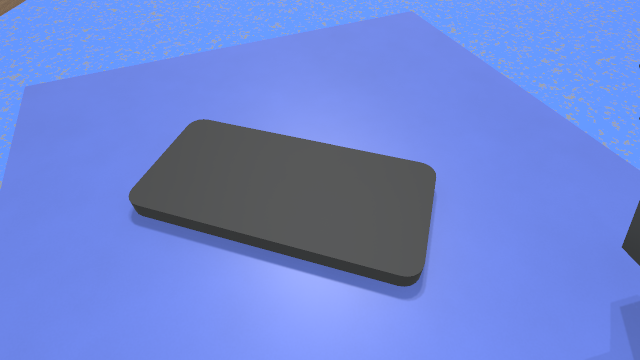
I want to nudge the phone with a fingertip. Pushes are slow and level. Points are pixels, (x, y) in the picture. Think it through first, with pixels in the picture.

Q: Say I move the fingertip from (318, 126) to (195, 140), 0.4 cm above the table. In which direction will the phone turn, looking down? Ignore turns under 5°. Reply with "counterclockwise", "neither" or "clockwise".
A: Center of mass: (286, 188)
Looking along the push, its line passes 4.5 cm right of the center of mass.
Pushing on the right turns it counterclockwise.
Answer: counterclockwise
